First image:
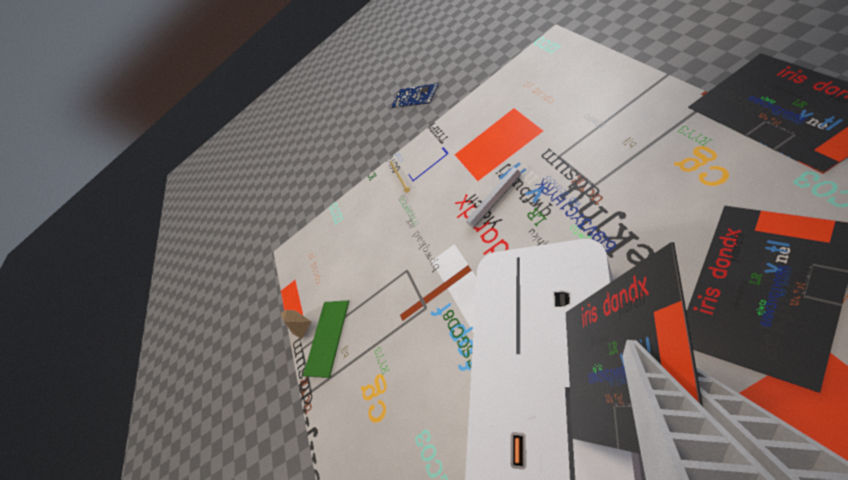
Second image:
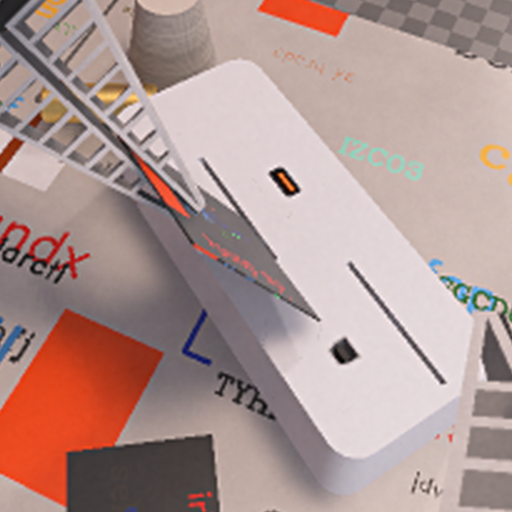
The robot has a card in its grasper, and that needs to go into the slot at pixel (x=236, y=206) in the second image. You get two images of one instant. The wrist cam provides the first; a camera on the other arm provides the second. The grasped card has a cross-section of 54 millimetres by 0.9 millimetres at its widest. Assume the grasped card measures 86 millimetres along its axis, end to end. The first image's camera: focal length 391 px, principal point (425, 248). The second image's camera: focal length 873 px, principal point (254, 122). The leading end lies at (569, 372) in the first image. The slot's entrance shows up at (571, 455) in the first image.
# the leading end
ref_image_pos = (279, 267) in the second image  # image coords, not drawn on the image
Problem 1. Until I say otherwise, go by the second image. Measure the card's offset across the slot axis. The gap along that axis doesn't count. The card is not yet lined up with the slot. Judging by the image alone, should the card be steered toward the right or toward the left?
Toward the left
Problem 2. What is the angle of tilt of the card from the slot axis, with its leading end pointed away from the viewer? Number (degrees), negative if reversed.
12.1
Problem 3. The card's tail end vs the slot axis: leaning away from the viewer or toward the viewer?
toward
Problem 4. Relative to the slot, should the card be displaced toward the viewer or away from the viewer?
Away from the viewer
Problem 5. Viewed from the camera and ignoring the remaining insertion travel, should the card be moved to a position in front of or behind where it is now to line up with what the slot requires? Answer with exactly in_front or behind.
behind
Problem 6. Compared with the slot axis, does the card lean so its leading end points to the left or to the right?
right
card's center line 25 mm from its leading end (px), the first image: (591, 366)
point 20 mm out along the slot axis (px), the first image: (560, 451)
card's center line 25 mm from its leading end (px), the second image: (247, 246)
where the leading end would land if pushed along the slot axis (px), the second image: (278, 274)
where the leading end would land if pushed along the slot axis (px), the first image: (571, 374)
